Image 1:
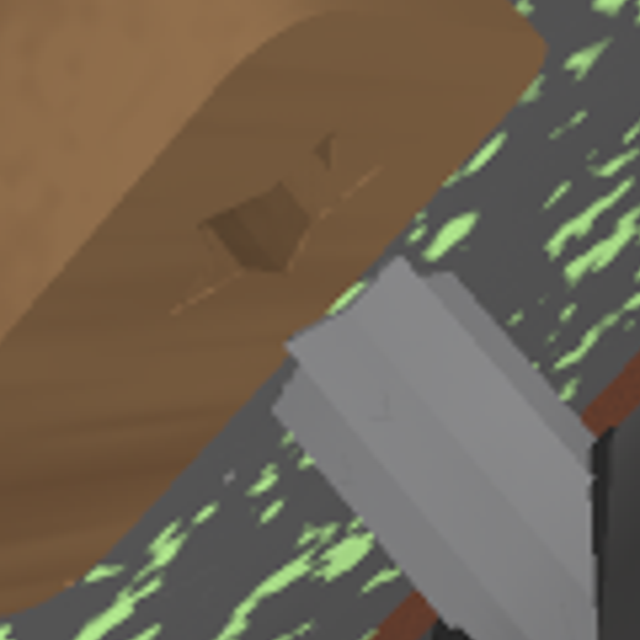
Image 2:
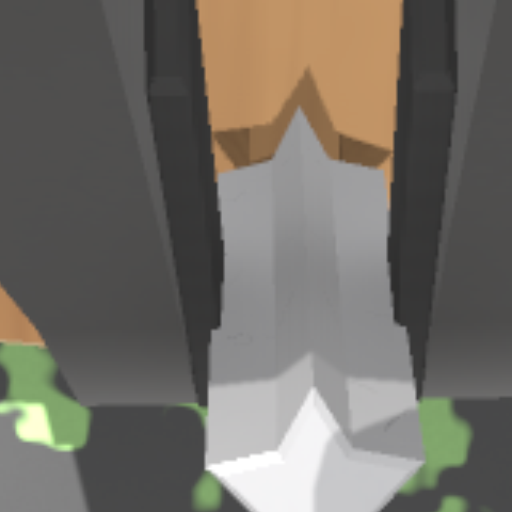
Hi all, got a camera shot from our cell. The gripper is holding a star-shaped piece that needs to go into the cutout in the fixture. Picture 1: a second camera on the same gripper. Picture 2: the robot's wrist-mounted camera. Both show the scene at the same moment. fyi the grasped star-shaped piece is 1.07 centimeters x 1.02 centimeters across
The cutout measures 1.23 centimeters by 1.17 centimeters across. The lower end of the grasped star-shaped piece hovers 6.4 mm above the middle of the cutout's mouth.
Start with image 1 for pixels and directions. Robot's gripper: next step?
Turn the star-shaped piece 7° clockwise, as seen from its rear end. Shift the star-shaped piece 0.6 mm away from the camera. Then push it straight in.
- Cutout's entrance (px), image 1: (276, 222)
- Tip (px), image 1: (351, 323)
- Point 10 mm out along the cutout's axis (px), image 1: (406, 378)
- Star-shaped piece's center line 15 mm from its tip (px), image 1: (557, 567)
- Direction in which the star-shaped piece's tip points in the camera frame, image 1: [-0.62, -0.65, 0.43]
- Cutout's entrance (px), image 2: (299, 175)
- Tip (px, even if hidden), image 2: (301, 198)
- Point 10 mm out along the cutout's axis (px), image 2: (301, 230)
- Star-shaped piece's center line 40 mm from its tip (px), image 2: (315, 493)
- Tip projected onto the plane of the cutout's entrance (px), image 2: (299, 164)
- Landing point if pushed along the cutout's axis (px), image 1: (268, 223)

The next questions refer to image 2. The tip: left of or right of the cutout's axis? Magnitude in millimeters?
Right, 0.1 mm

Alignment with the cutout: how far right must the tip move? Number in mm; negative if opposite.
-0.1
